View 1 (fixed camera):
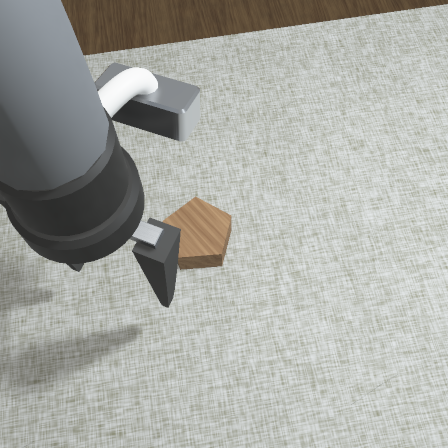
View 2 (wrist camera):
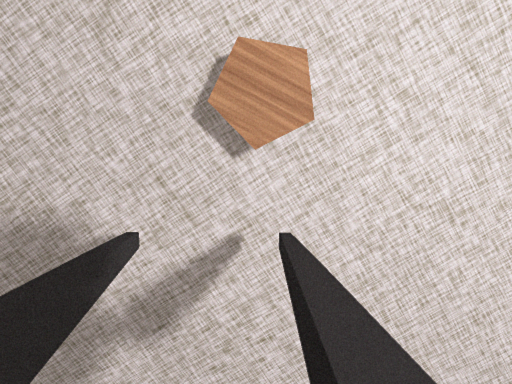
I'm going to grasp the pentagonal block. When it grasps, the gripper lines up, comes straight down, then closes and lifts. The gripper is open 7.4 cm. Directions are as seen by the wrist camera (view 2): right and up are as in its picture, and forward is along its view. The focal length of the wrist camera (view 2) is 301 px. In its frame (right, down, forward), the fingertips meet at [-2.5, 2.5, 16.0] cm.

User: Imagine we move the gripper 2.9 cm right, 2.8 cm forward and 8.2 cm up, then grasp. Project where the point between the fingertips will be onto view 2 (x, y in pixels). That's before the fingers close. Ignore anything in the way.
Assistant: [262, 101]

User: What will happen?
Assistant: It's held firmly, and lifts cleanly.

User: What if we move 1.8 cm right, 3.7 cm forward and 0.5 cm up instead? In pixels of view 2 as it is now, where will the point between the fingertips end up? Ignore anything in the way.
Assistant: [245, 222]

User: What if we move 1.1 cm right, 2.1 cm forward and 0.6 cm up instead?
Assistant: [233, 224]
